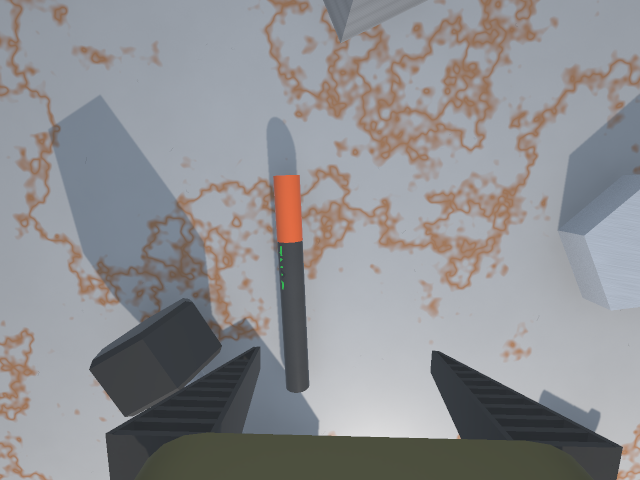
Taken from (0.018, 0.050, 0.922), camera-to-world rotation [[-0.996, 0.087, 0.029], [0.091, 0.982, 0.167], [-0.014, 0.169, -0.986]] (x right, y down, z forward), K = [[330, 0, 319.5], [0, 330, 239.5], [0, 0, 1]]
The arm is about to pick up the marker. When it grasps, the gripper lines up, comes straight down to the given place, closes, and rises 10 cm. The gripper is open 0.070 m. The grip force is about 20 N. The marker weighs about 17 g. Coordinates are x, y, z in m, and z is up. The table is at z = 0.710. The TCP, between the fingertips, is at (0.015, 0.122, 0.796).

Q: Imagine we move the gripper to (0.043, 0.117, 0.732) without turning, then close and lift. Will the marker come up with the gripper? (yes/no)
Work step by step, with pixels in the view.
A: Open fingertips: (235, 297) and (351, 299)
Their height above the table: 0.022 m
Way in: clear.
Between the pads: nothing. They close 0.006 m short of it.
Answer: no

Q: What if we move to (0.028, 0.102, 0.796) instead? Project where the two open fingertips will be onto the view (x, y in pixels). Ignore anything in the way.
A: (223, 313) and (398, 317)

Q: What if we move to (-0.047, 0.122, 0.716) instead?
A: (379, 285) and (488, 287)

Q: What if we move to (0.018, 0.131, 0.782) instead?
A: (262, 358) and (415, 361)

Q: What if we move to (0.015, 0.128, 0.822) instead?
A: (248, 413) and (456, 418)

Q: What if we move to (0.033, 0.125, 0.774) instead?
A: (234, 340) and (380, 343)

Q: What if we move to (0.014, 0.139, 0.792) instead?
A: (271, 387) and (432, 391)

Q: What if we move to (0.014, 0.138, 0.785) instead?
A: (272, 375) and (427, 379)
